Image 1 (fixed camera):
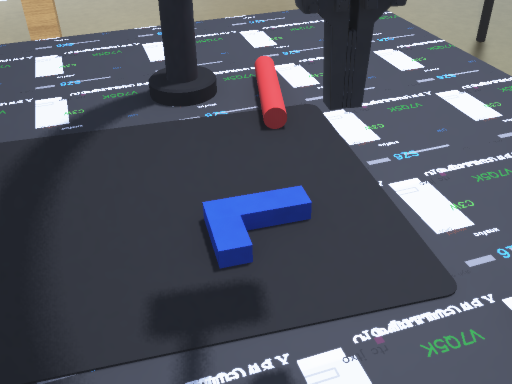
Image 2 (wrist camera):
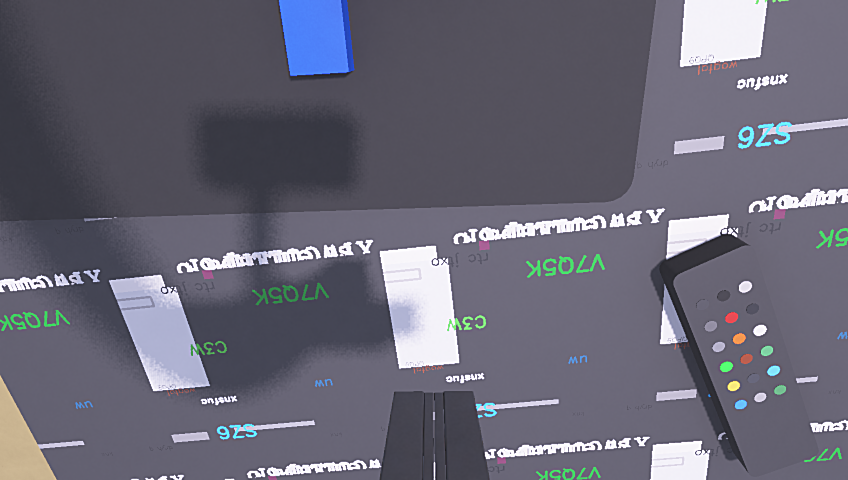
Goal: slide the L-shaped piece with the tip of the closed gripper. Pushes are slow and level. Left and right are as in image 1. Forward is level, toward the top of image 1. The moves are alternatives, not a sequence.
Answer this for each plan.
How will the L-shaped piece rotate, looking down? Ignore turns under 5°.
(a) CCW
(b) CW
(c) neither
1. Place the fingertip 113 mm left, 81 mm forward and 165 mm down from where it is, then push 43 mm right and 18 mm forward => c
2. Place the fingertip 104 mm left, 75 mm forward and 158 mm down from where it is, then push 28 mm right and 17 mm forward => c
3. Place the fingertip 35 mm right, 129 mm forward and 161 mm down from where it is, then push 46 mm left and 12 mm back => c
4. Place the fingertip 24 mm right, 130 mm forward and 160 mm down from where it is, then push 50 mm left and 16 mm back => c
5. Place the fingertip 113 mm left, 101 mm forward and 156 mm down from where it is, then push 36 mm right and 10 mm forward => b
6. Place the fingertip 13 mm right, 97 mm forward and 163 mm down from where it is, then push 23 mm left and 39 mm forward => a
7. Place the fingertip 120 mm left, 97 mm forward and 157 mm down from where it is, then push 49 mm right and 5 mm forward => c
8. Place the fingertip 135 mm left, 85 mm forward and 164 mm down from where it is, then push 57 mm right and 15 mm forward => c
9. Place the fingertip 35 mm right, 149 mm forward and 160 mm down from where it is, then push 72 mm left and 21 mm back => a
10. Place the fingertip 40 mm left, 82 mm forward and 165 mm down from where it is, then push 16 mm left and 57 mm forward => a
